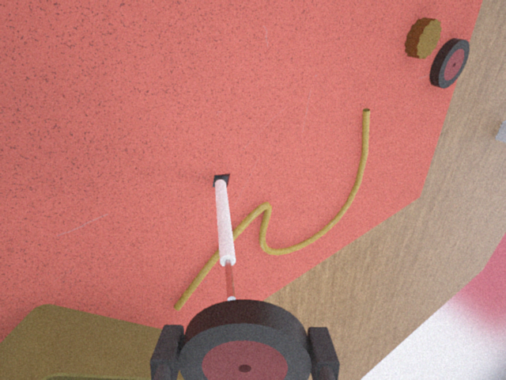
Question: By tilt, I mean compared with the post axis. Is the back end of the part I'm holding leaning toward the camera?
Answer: Yes.
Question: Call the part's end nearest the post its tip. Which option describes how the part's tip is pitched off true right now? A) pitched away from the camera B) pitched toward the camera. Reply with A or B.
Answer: A
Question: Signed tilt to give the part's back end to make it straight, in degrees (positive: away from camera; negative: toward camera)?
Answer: +2°
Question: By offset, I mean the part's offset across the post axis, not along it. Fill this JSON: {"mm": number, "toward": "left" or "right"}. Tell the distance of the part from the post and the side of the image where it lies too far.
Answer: {"mm": 4.2, "toward": "right"}
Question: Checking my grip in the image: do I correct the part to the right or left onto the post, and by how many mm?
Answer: Left, 4.2 mm
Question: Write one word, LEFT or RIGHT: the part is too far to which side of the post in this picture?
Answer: RIGHT
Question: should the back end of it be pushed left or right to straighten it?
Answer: right
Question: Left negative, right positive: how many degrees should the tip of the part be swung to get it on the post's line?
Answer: -9°
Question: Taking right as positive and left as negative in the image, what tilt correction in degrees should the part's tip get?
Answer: -9°
